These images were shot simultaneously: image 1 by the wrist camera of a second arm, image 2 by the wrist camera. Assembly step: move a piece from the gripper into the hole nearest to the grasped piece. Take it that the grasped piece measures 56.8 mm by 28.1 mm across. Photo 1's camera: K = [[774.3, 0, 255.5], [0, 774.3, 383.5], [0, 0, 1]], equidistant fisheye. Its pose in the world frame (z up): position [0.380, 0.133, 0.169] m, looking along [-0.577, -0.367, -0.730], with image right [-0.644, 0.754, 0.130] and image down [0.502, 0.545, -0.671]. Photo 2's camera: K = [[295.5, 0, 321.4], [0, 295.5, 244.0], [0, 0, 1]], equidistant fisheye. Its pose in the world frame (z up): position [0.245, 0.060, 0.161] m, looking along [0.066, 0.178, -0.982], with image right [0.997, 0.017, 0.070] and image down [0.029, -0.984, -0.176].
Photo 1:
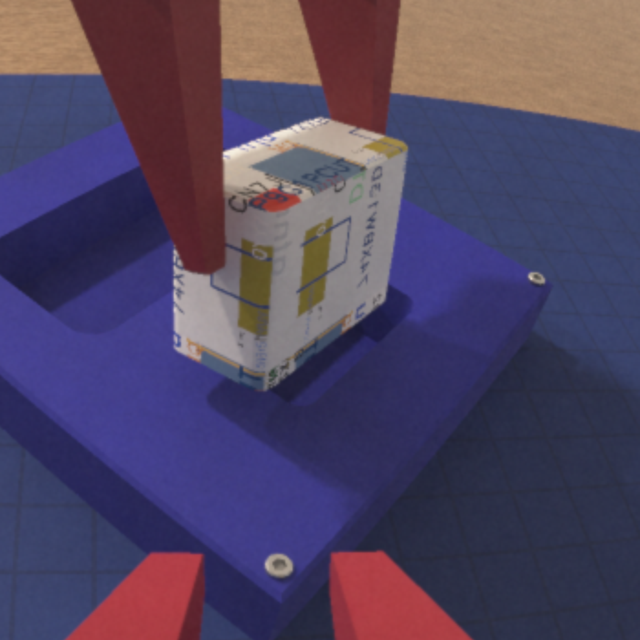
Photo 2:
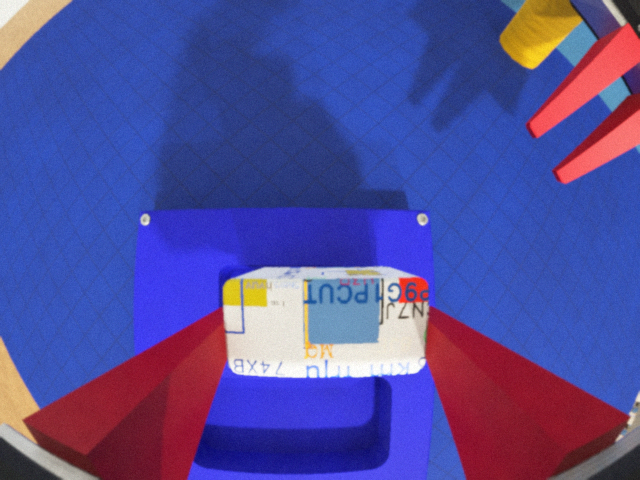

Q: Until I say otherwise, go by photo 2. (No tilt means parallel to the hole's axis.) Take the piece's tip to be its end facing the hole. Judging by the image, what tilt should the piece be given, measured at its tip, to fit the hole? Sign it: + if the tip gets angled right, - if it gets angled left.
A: -5°

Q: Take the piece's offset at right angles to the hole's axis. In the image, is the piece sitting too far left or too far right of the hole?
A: Right

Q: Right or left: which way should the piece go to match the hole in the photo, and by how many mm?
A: Left, 19 mm

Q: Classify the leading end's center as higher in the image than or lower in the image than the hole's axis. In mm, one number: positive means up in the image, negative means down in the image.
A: 0

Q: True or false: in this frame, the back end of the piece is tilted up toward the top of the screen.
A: False

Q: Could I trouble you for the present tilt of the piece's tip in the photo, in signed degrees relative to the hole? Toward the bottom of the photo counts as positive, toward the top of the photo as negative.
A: -10°
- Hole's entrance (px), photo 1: (321, 323)
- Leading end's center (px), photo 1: (286, 322)
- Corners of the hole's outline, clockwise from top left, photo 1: (207, 347), (335, 252), (420, 303), (302, 412)
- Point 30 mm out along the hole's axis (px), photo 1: (343, 237)
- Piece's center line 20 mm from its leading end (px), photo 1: (292, 252)
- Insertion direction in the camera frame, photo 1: [-0.13, 0.67, 0.73]
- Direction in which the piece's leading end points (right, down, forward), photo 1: [-0.05, 0.79, 0.61]
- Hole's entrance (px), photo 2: (282, 299)
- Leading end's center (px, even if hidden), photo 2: (326, 300)
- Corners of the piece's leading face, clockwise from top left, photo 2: (260, 269), (391, 268), (390, 329), (262, 330)
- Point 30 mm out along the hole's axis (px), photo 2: (277, 300)
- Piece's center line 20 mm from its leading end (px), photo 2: (326, 311)
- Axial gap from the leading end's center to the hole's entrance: 12 mm
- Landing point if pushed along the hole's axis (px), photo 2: (323, 300)
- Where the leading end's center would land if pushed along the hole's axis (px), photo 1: (279, 356)
